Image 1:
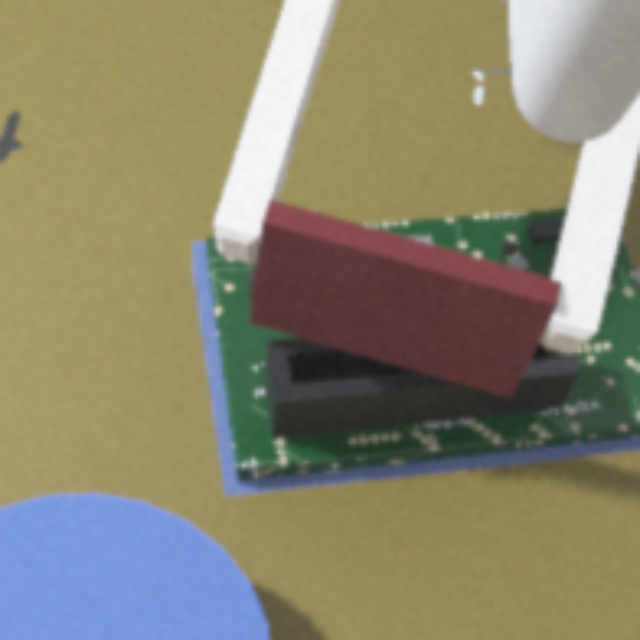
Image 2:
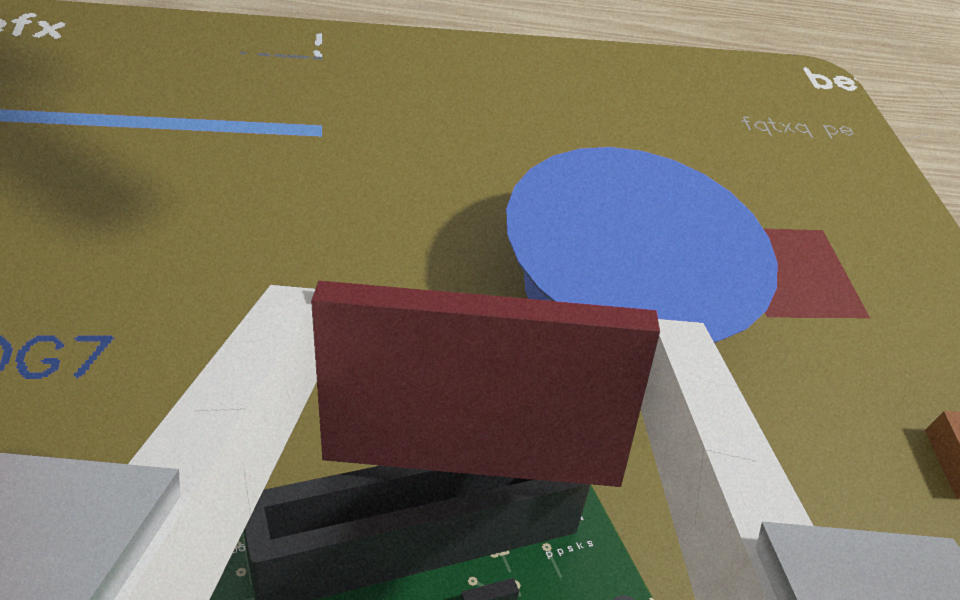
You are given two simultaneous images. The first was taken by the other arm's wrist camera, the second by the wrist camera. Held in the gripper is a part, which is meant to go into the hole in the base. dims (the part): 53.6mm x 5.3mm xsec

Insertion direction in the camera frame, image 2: [-0.10, 0.76, 0.64]
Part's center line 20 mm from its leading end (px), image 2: (479, 382)
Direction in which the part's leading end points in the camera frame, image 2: [-0.06, 0.79, 0.61]
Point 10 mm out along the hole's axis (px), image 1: (432, 330)
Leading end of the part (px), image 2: (472, 463)
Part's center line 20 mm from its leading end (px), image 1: (398, 298)
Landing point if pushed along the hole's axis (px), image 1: (380, 360)
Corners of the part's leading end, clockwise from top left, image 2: (328, 439), (618, 465), (621, 488), (322, 461)
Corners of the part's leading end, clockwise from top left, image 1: (255, 301), (515, 375), (510, 398), (248, 323)
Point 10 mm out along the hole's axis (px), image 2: (425, 452)

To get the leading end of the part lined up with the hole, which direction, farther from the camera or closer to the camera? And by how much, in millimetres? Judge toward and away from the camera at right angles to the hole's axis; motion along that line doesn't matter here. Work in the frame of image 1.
3.5 mm farther

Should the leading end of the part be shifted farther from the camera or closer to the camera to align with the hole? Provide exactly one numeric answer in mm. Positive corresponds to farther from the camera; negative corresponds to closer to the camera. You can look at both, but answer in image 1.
+3.5

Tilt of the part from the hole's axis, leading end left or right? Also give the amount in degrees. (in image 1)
2° left

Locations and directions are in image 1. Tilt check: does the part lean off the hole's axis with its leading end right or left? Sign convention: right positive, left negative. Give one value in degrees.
-2
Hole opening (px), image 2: (422, 488)

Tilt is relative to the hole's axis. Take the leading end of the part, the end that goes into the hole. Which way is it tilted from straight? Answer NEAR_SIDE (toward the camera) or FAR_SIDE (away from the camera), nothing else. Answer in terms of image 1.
FAR_SIDE

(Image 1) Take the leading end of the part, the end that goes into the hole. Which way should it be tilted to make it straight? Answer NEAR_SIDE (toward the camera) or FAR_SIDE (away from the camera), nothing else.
NEAR_SIDE
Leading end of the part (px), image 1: (383, 349)
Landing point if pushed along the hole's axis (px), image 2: (470, 478)

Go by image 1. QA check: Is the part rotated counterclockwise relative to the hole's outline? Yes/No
No

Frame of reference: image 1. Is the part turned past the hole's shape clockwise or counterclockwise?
clockwise
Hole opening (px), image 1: (425, 356)

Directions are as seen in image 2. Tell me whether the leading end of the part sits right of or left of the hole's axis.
Right

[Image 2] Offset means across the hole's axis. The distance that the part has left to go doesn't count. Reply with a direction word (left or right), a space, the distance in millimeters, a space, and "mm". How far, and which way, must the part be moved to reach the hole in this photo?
left 8.4 mm
